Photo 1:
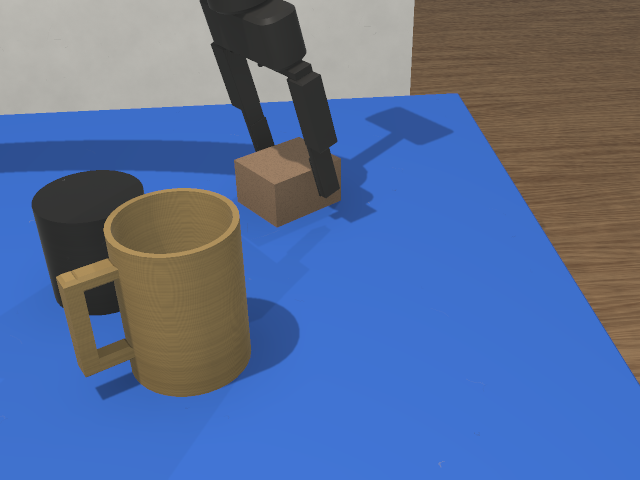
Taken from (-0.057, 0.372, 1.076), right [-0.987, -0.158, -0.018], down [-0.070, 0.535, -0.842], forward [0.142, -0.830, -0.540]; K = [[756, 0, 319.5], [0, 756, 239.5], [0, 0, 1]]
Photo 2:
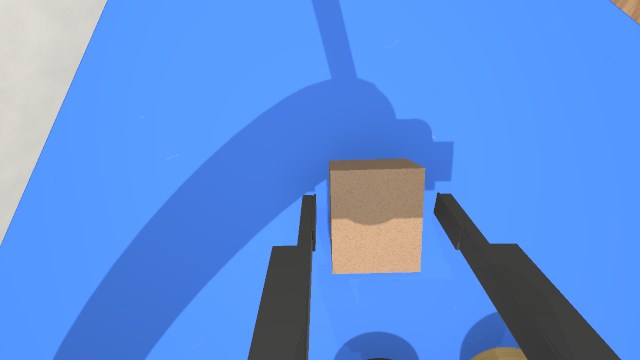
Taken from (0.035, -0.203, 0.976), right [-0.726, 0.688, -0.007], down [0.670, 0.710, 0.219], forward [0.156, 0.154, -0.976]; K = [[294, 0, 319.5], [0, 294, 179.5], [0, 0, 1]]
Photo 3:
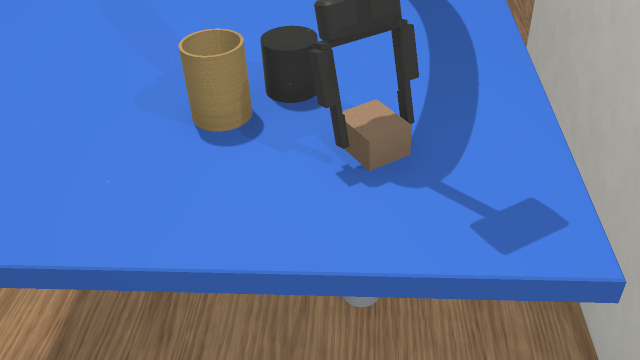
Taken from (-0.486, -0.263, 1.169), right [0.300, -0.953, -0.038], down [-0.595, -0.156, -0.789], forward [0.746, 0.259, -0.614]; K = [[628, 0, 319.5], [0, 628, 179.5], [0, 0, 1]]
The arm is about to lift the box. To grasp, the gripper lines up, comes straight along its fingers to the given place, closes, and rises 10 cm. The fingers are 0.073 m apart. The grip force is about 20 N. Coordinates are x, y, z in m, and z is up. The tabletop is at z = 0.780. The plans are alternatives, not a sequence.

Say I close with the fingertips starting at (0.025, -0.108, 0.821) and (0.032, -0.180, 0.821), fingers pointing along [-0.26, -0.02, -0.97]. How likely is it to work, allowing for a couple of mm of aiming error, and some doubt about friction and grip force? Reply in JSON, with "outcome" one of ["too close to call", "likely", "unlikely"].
{"outcome": "unlikely"}

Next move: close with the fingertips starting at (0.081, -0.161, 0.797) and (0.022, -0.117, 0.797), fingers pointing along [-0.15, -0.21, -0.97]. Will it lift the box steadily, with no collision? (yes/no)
yes

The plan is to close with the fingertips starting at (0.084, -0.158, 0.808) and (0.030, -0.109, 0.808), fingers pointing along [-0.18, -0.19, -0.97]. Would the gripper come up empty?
No.

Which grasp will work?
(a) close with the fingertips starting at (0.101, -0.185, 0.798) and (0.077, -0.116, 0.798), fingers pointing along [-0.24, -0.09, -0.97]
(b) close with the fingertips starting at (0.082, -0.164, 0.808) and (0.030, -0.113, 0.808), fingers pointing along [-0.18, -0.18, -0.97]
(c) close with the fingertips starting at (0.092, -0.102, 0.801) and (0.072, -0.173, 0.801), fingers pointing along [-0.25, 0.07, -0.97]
(b)

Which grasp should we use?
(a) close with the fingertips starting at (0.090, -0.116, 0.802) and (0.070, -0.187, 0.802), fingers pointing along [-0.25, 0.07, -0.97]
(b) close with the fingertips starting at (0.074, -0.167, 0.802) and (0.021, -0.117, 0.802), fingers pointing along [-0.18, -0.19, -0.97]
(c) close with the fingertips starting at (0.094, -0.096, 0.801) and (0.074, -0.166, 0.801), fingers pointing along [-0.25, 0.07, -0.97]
(b)

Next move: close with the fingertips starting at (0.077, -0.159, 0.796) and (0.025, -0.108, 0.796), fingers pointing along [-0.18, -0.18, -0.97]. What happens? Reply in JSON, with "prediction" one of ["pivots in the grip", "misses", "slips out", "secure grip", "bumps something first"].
{"prediction": "secure grip"}

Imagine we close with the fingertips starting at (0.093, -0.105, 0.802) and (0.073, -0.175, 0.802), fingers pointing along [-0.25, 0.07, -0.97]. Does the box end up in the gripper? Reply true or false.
false

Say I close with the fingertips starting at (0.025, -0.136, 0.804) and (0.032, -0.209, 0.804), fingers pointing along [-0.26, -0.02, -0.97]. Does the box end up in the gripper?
No
